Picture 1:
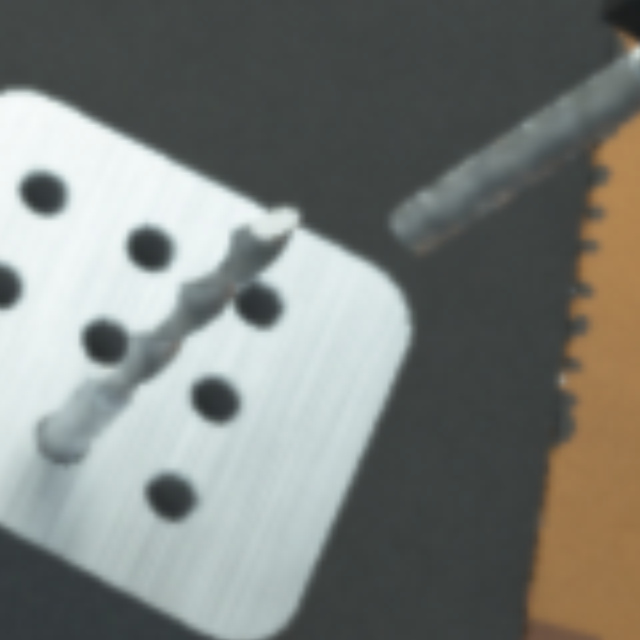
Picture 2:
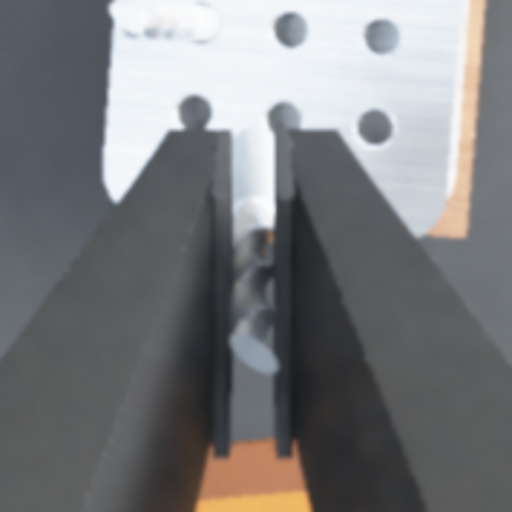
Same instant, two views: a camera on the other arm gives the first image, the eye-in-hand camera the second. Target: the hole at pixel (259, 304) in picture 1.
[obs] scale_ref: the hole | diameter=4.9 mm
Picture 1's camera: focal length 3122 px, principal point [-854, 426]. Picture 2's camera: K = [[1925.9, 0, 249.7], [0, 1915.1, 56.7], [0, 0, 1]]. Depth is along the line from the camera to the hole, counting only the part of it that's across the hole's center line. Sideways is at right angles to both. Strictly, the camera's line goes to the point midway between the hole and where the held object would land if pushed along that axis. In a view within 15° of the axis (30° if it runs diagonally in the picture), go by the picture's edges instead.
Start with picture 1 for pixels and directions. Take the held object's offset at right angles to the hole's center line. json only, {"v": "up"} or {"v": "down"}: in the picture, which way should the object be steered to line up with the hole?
{"v": "up"}
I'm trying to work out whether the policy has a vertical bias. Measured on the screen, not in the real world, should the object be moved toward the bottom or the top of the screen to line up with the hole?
Top
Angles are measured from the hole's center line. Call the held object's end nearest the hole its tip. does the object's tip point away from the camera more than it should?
no
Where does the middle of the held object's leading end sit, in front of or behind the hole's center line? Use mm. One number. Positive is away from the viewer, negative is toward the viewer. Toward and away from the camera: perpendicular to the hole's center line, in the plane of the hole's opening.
-10
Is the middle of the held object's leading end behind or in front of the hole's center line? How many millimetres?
in front, 10 mm
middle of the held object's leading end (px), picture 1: [410, 231]
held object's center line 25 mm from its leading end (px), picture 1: [619, 94]
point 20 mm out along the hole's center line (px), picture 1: [348, 218]
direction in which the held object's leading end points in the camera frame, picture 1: [-0.31, 0.38, 0.87]
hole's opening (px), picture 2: [374, 127]
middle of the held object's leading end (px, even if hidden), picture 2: [252, 144]
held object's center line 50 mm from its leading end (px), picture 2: [253, 290]
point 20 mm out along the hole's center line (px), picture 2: [363, 134]
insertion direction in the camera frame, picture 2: [0.13, -0.01, 0.99]
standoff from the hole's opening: 38 mm
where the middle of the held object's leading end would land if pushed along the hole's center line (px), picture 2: [291, 129]
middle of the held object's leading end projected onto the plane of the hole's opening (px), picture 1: [231, 395]
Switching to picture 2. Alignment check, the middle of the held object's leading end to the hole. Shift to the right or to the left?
right
